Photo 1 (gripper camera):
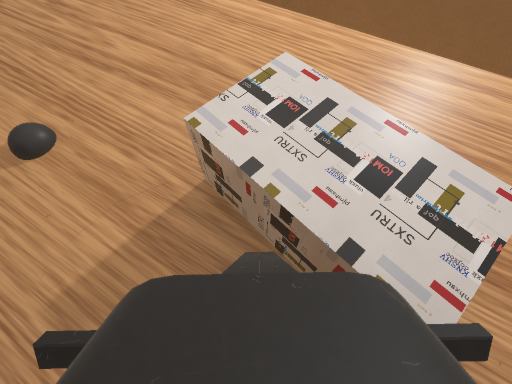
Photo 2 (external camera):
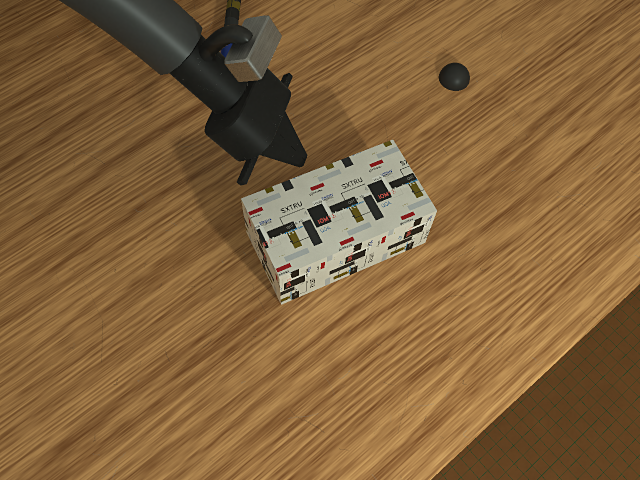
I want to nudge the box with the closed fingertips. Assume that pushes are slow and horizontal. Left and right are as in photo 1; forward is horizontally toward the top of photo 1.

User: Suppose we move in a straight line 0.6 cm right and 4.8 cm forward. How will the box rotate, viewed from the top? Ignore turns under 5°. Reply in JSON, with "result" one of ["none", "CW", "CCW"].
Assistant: {"result": "CW"}

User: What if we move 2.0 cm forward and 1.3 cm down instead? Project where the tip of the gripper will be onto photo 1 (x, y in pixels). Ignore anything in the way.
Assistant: [259, 226]

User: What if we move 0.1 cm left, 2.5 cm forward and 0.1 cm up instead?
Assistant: [256, 208]
